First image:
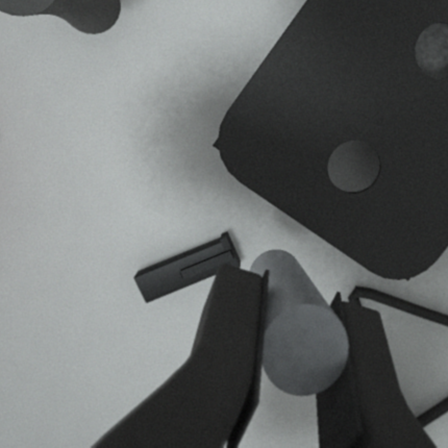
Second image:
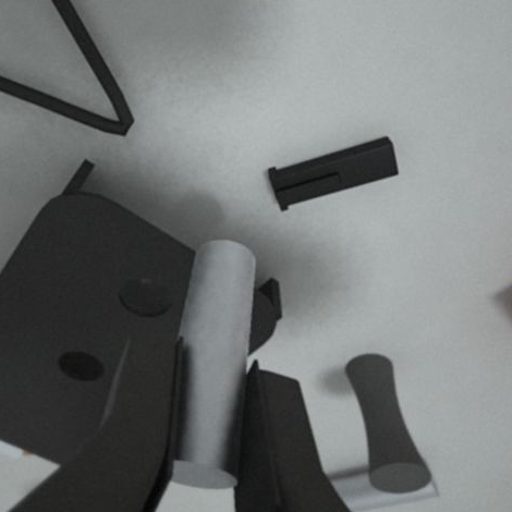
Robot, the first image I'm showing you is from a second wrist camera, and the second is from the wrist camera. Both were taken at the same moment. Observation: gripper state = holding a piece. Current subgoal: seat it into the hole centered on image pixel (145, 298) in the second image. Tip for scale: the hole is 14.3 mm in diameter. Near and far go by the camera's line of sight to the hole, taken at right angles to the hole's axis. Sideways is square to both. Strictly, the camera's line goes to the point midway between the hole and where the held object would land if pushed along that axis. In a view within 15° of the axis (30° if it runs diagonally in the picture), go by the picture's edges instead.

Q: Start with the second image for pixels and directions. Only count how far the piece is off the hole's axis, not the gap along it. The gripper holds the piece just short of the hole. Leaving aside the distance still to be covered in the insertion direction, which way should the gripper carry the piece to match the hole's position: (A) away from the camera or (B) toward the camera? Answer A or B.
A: A
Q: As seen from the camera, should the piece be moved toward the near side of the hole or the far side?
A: far
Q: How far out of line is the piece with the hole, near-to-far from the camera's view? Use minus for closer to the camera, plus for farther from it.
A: -27.2 mm
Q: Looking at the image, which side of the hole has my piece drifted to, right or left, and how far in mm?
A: Right, 17.1 mm
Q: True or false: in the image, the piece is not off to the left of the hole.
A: True
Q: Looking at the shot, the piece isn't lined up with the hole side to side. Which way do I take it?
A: Left
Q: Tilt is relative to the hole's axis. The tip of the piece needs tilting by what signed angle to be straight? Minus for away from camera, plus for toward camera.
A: -12°
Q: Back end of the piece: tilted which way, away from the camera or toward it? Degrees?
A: Away from the camera, 12°
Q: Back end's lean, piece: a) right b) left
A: b
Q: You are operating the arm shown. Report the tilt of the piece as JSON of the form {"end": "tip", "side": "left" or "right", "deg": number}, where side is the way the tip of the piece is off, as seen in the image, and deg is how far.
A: {"end": "tip", "side": "right", "deg": 2}
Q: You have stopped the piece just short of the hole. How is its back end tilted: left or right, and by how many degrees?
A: Left, 2°
